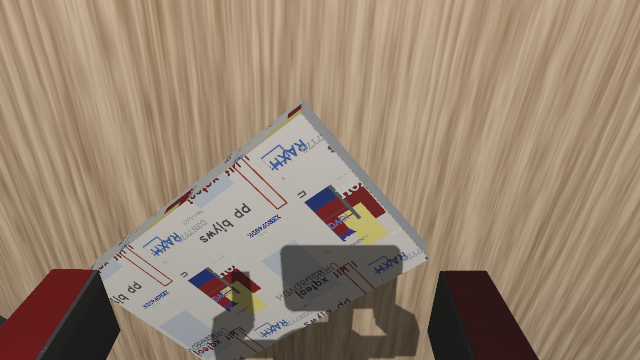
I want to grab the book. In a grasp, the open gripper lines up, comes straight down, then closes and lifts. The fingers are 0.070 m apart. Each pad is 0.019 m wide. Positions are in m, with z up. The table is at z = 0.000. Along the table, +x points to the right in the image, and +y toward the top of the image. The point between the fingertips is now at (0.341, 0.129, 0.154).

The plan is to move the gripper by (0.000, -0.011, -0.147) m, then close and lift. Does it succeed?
No.

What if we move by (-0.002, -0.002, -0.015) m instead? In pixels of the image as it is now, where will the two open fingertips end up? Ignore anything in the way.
(129, 262) and (409, 263)

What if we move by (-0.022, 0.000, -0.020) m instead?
(57, 242) and (329, 243)

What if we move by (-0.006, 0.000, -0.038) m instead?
(146, 202) and (382, 202)

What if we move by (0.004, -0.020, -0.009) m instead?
(161, 328) and (428, 328)

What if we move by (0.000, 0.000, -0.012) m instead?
(131, 261) and (421, 262)

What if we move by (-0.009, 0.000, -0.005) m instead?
(81, 285) and (390, 286)

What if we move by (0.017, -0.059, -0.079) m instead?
(256, 258) and (410, 258)
